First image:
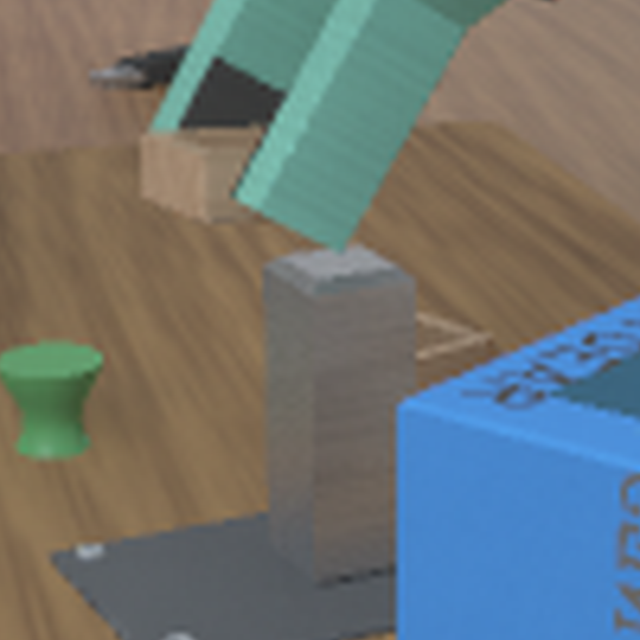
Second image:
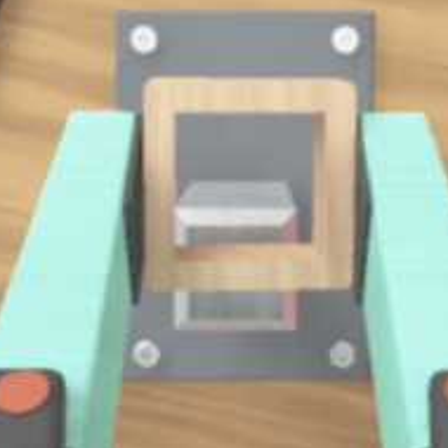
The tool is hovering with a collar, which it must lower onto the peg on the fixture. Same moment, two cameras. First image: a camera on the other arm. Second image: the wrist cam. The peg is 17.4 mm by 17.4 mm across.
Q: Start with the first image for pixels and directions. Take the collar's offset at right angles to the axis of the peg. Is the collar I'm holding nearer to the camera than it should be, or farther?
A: It's nearer than it should be.
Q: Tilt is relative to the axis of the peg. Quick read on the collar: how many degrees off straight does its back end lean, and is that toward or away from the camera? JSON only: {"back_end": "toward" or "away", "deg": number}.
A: {"back_end": "away", "deg": 5.1}
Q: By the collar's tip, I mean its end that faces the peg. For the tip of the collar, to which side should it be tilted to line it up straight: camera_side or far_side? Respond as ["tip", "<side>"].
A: ["tip", "far_side"]
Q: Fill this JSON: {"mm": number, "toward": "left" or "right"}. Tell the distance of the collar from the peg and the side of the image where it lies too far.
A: {"mm": 13.6, "toward": "left"}
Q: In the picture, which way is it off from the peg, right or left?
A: left
